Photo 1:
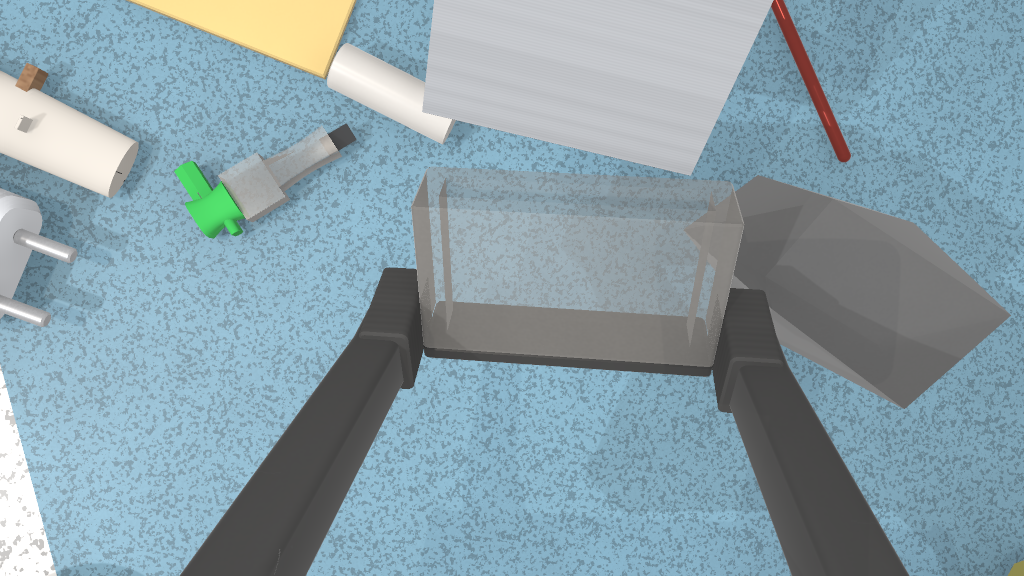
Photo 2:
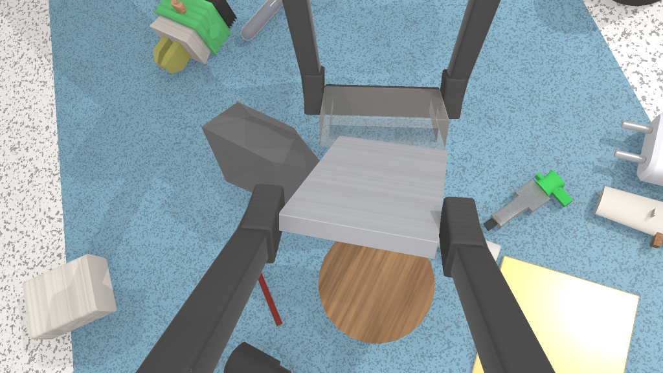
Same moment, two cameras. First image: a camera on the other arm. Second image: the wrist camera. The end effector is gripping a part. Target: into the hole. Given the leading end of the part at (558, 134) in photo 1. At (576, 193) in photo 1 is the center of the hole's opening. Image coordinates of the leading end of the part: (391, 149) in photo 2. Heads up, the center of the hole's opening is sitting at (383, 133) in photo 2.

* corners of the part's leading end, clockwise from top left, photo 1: (429, 93), (689, 155), (690, 176), (422, 112)
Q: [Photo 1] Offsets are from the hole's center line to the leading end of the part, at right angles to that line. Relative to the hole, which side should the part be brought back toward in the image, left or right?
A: Right
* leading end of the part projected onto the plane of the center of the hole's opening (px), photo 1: (556, 188)
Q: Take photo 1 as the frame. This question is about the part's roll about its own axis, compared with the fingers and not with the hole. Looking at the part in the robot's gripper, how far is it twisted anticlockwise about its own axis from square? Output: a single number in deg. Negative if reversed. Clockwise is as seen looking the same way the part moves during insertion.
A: -1
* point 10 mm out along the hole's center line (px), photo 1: (579, 144)
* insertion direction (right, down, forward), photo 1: [0.00, 0.80, 0.60]
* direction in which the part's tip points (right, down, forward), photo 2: [0.25, -0.40, 0.88]
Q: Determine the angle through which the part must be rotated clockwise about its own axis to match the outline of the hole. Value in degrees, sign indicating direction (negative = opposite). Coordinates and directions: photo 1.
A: -1
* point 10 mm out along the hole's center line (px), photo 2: (383, 144)
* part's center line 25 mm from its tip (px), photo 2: (383, 168)
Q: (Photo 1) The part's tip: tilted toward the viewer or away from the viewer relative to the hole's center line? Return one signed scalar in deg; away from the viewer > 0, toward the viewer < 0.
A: 11
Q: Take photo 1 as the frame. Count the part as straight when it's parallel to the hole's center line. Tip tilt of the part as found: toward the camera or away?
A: As found, the tip is tilted 11° away from the camera.
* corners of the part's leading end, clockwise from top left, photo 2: (339, 135), (448, 150), (445, 163), (338, 147)
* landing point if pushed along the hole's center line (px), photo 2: (390, 137)
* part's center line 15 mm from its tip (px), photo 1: (579, 62)
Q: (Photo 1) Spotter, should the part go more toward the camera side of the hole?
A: Yes
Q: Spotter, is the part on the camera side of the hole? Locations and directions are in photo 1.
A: No
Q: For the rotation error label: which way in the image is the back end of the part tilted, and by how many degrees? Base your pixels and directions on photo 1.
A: Right, 11°
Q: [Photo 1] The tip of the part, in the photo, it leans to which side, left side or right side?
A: left
